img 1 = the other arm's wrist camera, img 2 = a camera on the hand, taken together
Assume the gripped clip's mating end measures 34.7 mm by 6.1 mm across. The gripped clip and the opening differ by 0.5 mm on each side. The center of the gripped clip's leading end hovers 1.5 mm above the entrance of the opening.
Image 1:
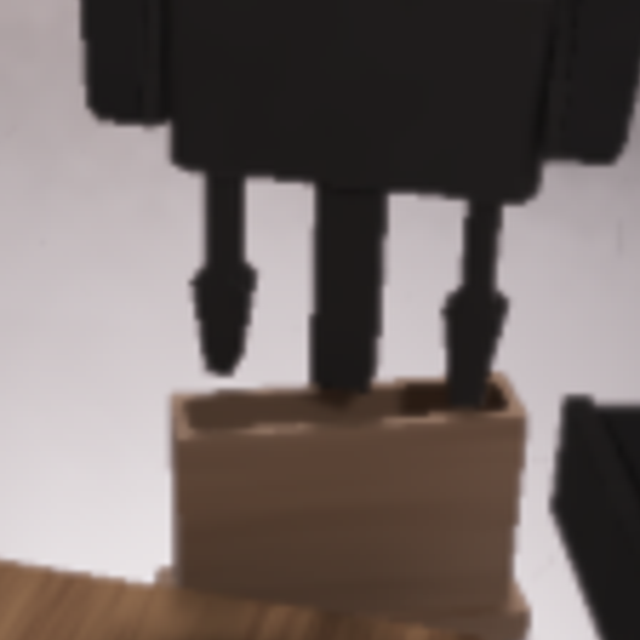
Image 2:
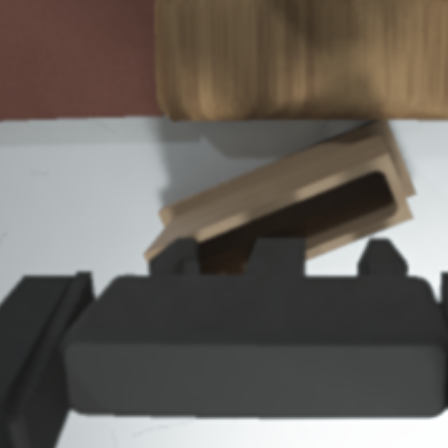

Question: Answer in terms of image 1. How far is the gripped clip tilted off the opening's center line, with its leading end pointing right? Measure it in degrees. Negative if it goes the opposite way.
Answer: 0
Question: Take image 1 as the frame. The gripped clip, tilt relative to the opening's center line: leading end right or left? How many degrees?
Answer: 0°
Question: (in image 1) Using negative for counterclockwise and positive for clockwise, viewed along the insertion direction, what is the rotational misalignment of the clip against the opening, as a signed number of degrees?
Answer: +22°
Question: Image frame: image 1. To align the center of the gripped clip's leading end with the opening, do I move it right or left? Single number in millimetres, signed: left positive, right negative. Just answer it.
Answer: -0.4
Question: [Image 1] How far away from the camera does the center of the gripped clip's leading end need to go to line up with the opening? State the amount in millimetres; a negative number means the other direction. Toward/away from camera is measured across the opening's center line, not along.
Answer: -3.0
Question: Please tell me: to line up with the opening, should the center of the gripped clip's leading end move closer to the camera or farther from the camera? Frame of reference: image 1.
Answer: Closer
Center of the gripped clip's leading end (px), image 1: x=343, y=379
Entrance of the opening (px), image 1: x=346, y=404
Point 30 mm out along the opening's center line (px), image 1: x=356, y=149
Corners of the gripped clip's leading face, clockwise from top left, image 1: x=216, y=349, x=487, y=384, x=480, y=410, x=202, y=373
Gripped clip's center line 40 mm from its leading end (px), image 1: x=359, y=29
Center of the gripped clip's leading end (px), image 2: x=282, y=258
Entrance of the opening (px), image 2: x=276, y=236
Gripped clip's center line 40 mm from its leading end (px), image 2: x=258, y=356
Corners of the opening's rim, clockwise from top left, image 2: x=155, y=259, x=382, y=167, x=401, y=213, x=176, y=303
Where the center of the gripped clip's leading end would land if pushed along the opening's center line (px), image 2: x=283, y=255
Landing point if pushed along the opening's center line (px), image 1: x=343, y=391
